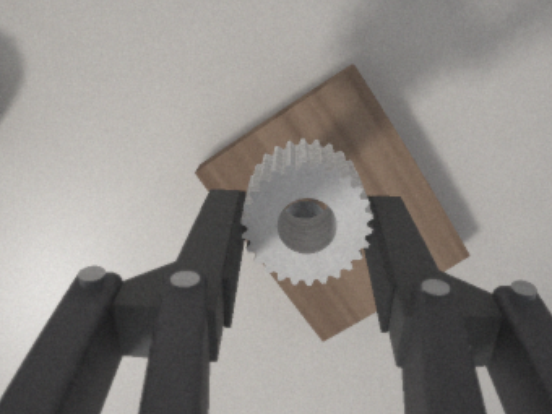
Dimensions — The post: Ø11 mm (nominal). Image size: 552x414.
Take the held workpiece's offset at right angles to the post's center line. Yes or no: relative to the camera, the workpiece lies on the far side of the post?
No
